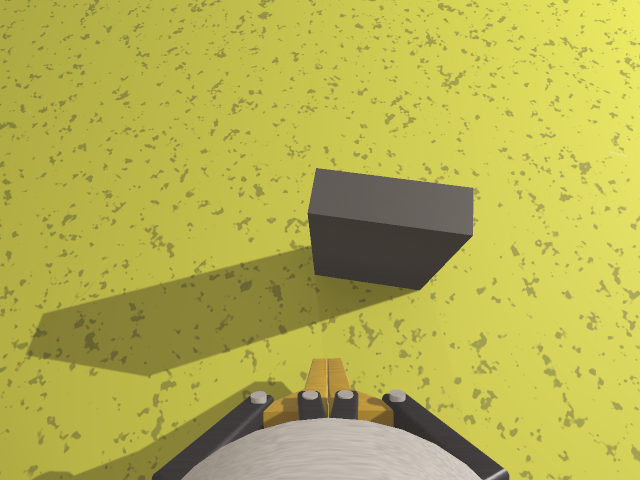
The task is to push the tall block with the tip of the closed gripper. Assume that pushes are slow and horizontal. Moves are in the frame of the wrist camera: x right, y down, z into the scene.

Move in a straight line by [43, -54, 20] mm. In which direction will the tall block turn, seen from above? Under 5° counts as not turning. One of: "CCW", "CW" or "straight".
CCW
